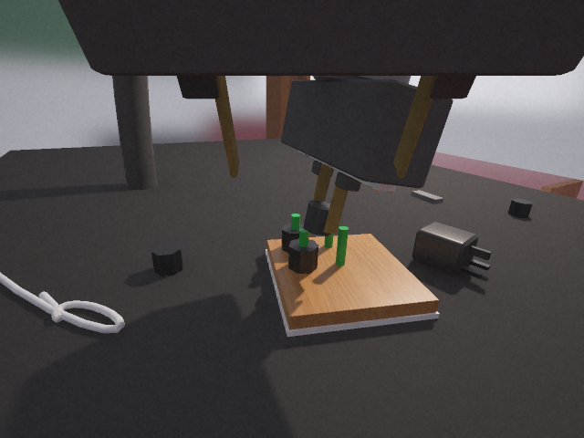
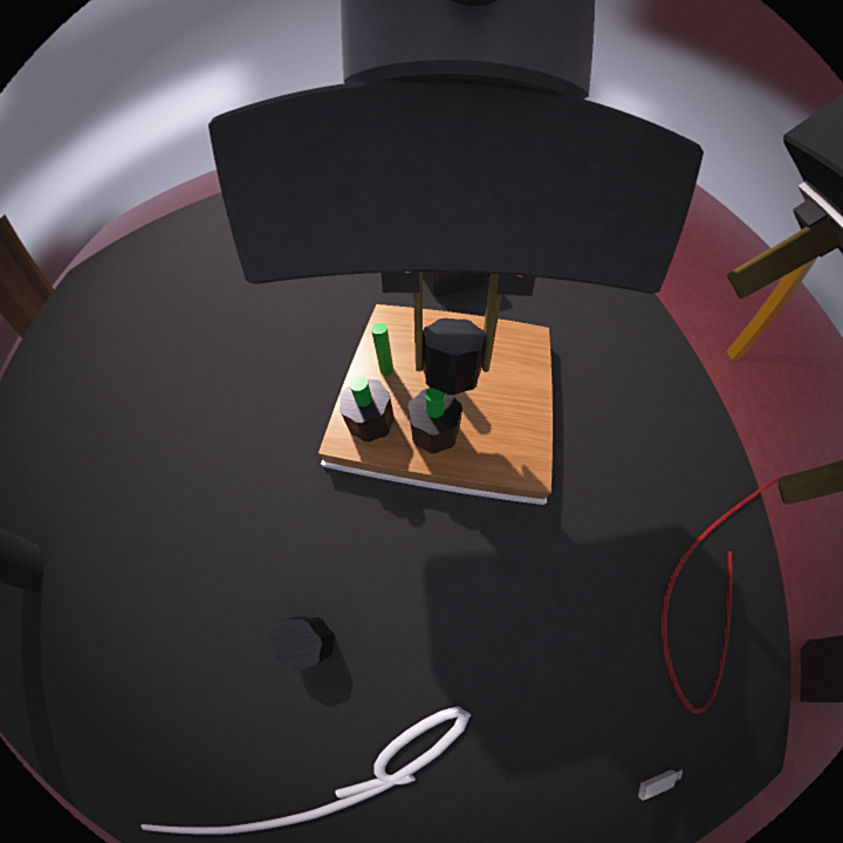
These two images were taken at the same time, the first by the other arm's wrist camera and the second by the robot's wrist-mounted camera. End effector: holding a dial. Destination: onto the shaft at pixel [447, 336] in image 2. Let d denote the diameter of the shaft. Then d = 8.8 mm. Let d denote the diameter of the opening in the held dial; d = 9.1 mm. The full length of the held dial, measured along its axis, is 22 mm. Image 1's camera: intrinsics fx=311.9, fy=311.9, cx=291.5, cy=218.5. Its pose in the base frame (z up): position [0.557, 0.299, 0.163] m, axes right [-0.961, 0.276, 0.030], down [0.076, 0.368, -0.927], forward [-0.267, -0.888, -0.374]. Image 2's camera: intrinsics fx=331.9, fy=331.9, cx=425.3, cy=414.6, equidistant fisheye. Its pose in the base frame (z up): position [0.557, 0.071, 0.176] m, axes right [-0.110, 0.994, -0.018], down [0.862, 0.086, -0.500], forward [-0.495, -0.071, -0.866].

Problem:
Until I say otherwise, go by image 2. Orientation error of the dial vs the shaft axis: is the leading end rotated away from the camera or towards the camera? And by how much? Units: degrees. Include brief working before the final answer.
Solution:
Leading end at [451, 374]
20 mm back along its center line: [454, 339]
If it were straight, that would be at [453, 345]
The difference has a component of 6.3 px away from the camera
At about 1.78 px/mm, that's 6.3 / 1.78 = 3.5 mm
Its top leans asin(3.5 / 20) = 10° that way, so its leading end points towards the camera
Answer: Towards, 10°
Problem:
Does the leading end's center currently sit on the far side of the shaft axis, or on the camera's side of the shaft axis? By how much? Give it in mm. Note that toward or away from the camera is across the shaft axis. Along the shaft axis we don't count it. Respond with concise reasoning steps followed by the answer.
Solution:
Image 2: leading end at [451, 374], shaft at [447, 336]
Image 1: leading end at [317, 229], shaft at [343, 228]
Let g be the gap along the axis, d the offset away from image 2's camera, and s the offset to the right in image 2
s ≈ 3.1 mm
In image 2 it looks -17.4 mm out along the axis: 0.69 g + 0.72 d - 0.01 s = -17.4
In image 1 it looks -21.7 mm across the axis (right is positive): 0.88 d + 0.47 s = -21.7
Solving: g = 2.3 mm, d = -26.3 mm
Answer: Camera's side, 26.3 mm
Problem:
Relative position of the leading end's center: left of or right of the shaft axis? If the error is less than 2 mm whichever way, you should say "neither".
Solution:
Right
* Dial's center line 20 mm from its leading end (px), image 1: [323, 207]
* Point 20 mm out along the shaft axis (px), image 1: [345, 207]
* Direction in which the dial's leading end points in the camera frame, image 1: [-0.20, 0.93, 0.32]
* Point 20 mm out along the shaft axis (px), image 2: [448, 306]
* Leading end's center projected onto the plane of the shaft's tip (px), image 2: [451, 377]
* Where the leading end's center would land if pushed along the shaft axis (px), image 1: [317, 232]
